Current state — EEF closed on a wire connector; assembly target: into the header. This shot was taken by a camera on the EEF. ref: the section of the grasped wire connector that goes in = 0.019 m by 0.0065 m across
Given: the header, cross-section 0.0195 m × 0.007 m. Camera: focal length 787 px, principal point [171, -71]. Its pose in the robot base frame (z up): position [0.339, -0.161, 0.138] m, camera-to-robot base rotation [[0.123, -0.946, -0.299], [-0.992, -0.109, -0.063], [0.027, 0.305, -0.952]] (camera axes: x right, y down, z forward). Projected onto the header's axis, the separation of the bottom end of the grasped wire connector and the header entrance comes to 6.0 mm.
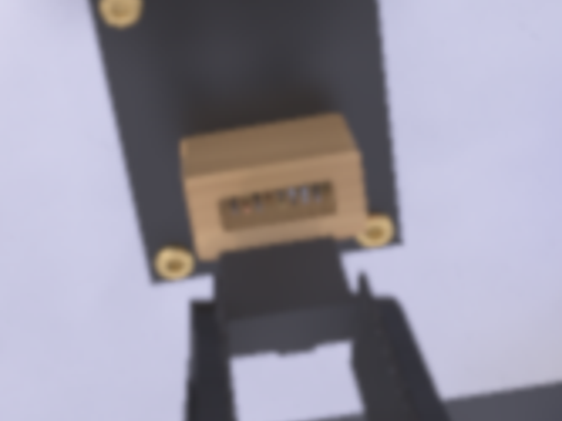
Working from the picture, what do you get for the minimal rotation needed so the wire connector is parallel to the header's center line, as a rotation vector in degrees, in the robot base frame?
[0, 0, 0]
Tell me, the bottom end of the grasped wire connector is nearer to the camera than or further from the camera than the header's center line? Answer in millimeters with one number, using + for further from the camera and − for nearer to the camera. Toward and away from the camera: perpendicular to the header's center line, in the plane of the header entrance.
5
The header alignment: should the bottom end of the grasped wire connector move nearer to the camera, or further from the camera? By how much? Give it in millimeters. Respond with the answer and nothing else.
5 mm nearer
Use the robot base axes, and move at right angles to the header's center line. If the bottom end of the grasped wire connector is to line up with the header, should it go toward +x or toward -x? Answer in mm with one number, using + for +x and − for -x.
5
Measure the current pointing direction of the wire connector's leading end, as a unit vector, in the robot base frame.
[0.00, 0.00, -1.00]
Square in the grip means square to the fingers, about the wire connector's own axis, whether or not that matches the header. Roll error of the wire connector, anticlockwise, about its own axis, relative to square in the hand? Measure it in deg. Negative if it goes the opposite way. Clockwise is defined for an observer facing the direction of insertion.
9
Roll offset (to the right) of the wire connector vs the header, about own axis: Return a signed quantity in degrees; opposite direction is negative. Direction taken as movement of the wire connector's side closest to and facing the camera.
1
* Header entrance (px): [277, 206]
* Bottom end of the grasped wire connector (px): [278, 257]
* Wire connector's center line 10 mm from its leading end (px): [288, 304]
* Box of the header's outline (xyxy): [216, 179, 337, 233]
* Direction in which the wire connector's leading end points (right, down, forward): [-0.02, -0.31, 0.95]
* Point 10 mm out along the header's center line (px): [287, 248]
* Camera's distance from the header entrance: 14.0 cm
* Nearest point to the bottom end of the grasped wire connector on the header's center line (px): [283, 230]
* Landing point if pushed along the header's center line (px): [272, 232]
